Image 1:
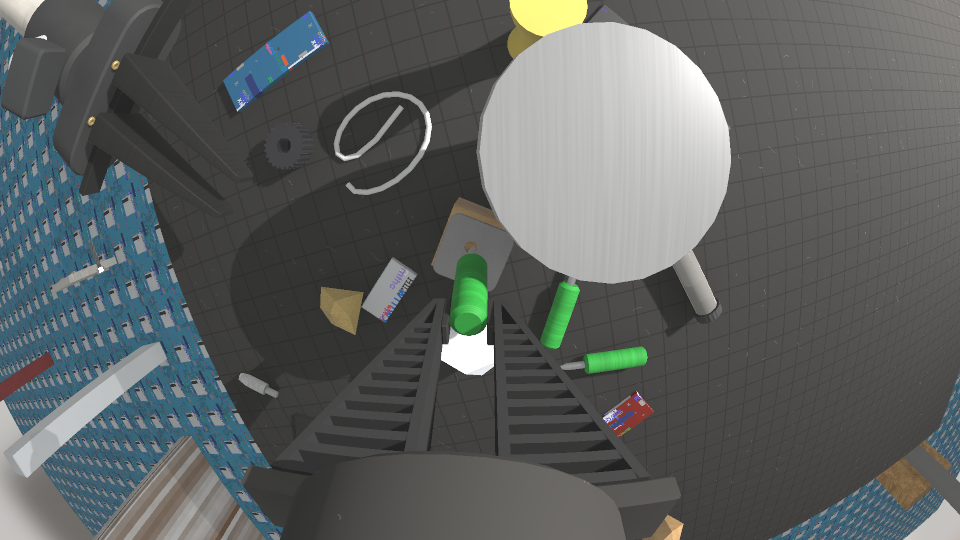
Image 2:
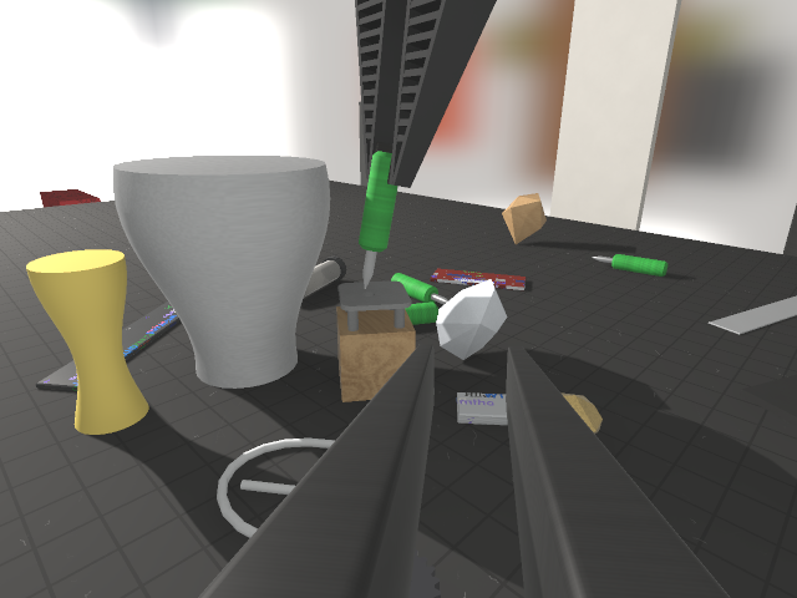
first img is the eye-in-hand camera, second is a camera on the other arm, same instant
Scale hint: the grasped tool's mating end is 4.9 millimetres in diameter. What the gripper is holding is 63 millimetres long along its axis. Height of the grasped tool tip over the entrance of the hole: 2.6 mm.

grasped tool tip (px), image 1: (473, 246)
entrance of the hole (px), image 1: (470, 247)
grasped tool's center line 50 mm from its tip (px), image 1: (469, 303)
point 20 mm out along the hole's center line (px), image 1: (468, 257)
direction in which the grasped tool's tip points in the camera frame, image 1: [0.00, -0.48, 0.88]
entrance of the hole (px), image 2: (368, 294)
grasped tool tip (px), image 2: (365, 288)
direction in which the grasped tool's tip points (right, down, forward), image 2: [-0.19, 0.95, 0.24]
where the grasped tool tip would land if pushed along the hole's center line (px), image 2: (365, 293)
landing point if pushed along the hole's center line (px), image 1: (473, 245)
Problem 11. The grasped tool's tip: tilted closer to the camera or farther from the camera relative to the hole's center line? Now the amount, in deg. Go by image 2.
closer, 6 degrees
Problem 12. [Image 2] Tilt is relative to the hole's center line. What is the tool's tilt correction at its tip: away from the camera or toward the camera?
The tip needs 6° away from the camera.
